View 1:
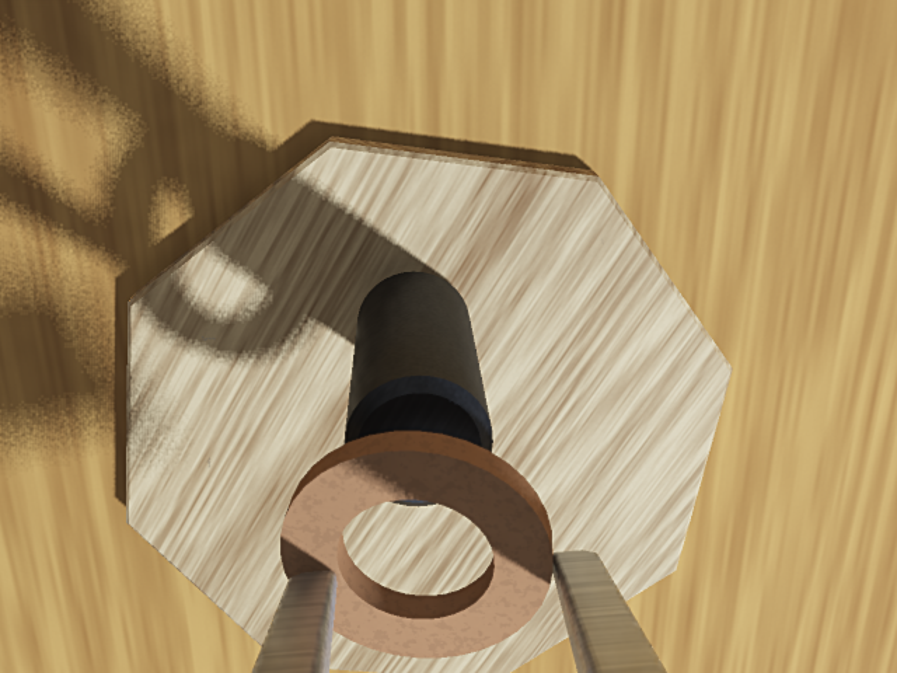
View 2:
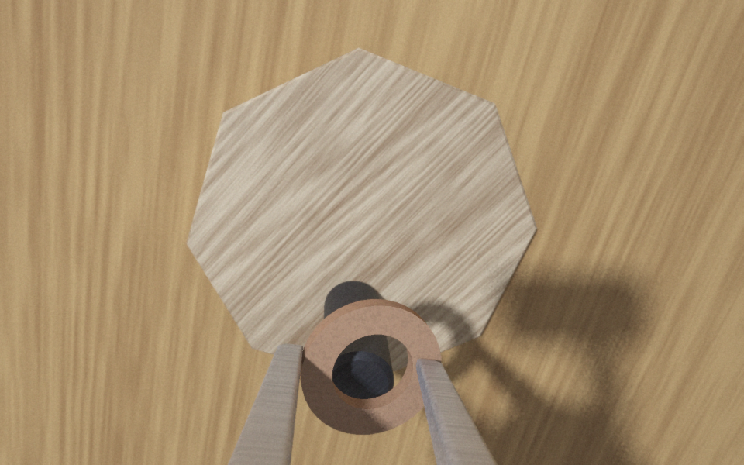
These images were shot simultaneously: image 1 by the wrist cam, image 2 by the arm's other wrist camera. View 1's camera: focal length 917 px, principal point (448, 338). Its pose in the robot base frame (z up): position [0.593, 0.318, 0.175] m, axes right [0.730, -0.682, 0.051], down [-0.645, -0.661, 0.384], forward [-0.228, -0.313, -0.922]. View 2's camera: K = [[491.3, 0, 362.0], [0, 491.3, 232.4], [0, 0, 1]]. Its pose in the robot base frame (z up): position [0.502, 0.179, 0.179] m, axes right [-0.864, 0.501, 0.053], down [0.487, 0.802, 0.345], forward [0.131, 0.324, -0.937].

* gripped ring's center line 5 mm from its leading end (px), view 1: (415, 562)
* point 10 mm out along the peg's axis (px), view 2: (359, 408)
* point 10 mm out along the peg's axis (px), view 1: (420, 483)
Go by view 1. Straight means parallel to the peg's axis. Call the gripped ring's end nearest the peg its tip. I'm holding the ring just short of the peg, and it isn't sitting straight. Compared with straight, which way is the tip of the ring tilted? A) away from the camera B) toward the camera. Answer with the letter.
B
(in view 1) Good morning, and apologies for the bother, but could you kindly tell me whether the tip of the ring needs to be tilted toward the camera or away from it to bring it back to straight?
Away
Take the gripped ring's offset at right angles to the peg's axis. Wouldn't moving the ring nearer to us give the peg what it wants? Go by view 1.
Yes
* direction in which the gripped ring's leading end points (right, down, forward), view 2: [-0.21, -0.25, 0.94]
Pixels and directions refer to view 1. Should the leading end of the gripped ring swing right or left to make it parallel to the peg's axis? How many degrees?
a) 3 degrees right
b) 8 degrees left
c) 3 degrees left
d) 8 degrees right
b
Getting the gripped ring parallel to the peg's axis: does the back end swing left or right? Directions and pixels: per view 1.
right
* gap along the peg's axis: 5 mm
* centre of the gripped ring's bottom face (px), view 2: (369, 363)
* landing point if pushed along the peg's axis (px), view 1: (418, 518)
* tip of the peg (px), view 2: (358, 386)
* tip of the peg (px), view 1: (419, 449)
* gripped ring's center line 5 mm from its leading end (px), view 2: (373, 372)
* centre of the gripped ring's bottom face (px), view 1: (418, 539)
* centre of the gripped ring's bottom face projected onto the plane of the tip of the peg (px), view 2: (368, 352)
